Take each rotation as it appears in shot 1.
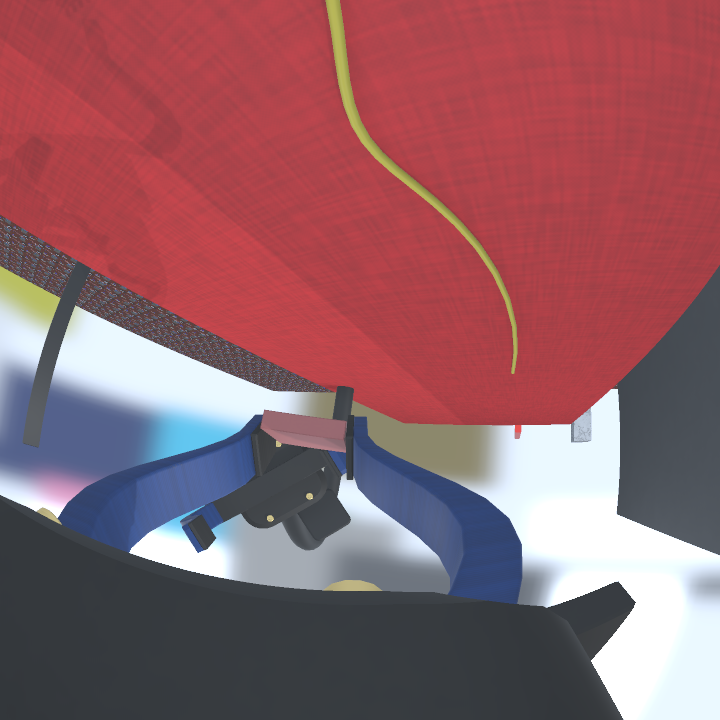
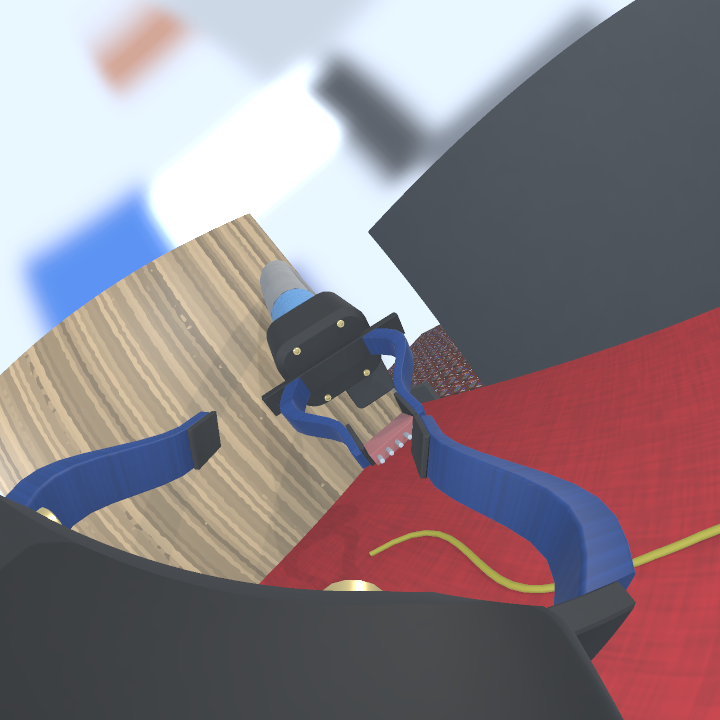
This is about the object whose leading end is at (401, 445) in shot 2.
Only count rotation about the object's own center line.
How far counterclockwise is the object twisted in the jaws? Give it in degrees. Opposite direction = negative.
-7
